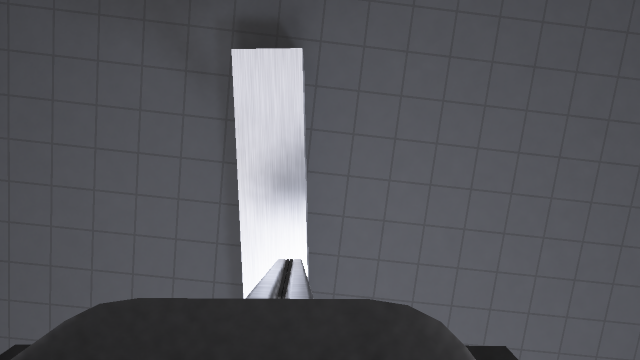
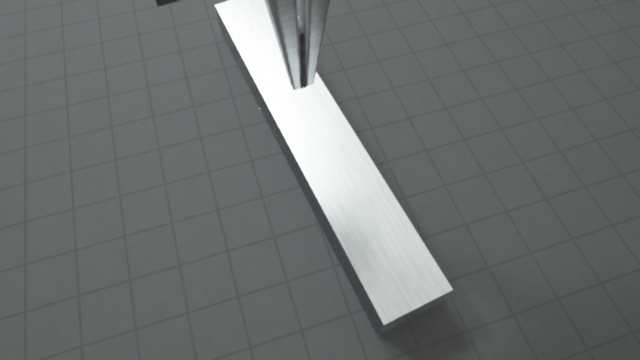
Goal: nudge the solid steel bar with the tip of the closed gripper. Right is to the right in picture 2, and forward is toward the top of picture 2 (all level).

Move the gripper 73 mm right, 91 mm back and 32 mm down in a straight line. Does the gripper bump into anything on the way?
No.
